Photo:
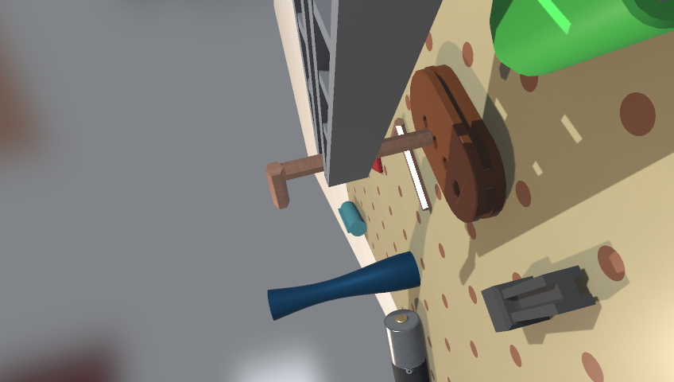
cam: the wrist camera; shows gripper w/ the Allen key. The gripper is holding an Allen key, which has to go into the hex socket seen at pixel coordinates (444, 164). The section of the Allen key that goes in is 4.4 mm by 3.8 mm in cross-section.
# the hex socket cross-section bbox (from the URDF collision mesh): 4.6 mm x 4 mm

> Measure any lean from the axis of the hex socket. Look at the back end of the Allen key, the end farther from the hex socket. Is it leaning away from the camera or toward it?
Toward it
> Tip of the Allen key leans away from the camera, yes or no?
Yes
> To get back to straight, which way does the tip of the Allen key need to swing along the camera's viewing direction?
Toward the camera
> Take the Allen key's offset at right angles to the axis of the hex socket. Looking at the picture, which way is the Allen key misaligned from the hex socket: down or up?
Up
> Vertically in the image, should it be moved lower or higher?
Lower
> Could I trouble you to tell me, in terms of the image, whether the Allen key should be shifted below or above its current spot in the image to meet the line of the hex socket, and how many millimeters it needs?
Below, 8 mm
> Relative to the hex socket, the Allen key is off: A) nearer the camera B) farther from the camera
A
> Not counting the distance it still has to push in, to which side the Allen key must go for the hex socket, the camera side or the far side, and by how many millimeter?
To the far side, 15 mm.
